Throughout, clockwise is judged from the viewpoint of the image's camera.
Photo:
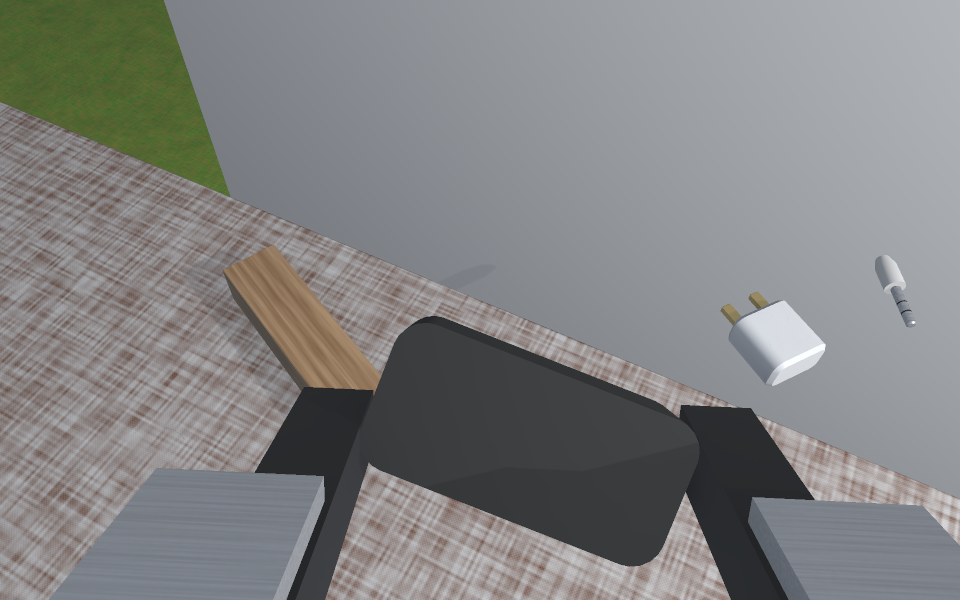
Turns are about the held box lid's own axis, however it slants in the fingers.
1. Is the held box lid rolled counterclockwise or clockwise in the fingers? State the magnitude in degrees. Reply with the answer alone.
19 degrees clockwise
